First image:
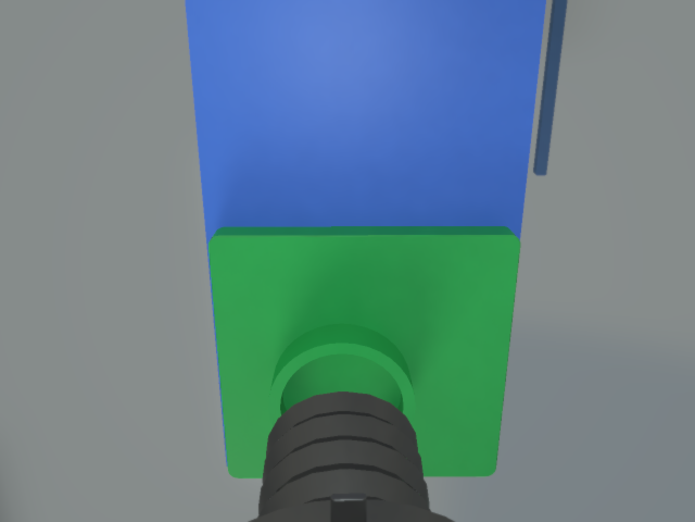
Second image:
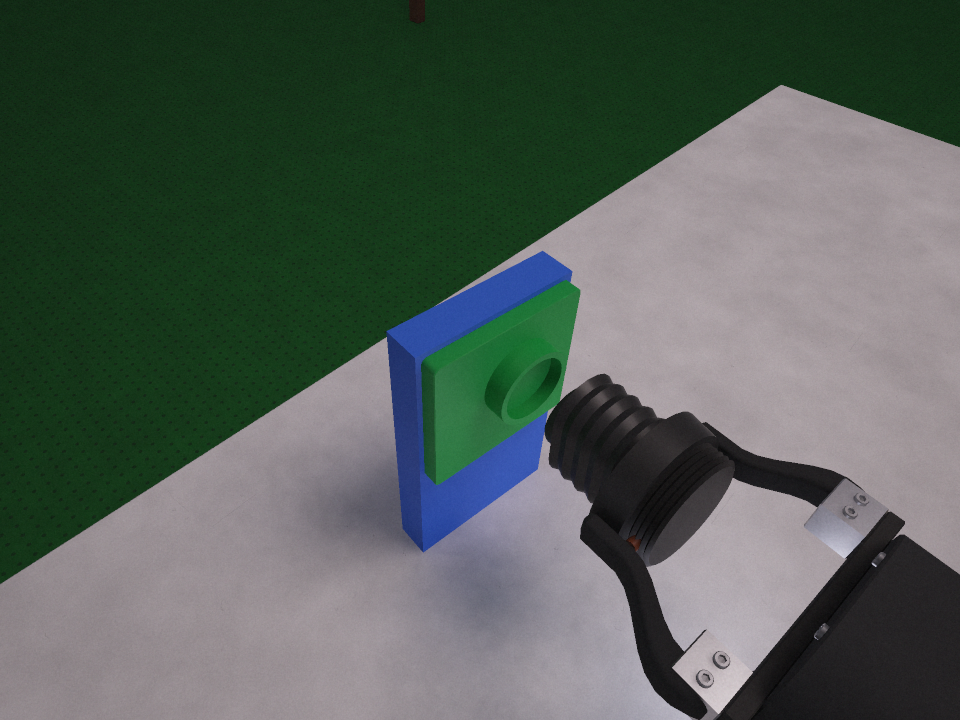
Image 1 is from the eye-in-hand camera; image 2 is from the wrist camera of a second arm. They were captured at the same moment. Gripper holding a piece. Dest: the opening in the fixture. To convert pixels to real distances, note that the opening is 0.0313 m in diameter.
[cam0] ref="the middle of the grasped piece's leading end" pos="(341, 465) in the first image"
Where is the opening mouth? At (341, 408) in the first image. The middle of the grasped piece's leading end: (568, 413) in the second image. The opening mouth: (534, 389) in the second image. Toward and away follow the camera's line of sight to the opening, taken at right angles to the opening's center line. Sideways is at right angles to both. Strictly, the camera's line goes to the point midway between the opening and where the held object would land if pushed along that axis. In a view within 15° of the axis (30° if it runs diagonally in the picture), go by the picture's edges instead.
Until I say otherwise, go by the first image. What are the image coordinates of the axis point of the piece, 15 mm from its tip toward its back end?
(343, 519)

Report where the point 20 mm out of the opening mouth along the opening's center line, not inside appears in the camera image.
(342, 461)

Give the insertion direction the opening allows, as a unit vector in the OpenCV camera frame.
[-0.01, -0.35, 0.94]

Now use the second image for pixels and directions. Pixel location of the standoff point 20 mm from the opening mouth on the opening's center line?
(569, 418)

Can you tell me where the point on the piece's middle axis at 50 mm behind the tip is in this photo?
(667, 495)

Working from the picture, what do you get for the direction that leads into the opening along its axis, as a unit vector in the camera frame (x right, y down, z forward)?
[-0.65, -0.56, 0.51]

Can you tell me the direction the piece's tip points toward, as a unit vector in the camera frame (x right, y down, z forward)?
[-0.63, -0.55, 0.55]

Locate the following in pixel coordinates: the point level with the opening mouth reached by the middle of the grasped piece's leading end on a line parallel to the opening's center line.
(535, 385)

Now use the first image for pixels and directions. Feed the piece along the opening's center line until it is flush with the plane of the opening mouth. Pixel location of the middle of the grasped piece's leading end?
(341, 415)

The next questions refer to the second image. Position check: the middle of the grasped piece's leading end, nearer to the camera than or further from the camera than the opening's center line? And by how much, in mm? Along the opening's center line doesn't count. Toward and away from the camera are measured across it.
Nearer, 1.7 mm

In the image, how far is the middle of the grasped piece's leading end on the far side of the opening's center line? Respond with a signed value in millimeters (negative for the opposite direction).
-1.7

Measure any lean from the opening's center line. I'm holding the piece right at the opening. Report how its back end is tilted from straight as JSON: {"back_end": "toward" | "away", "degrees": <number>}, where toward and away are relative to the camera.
{"back_end": "toward", "degrees": 3}

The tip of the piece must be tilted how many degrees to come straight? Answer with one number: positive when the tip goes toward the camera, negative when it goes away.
+3°

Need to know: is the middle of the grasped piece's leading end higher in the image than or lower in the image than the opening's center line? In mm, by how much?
Higher, 1.3 mm

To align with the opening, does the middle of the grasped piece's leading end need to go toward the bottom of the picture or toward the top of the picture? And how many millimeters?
Down, 1.3 mm

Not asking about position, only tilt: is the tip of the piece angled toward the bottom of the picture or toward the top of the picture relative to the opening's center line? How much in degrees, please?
0°
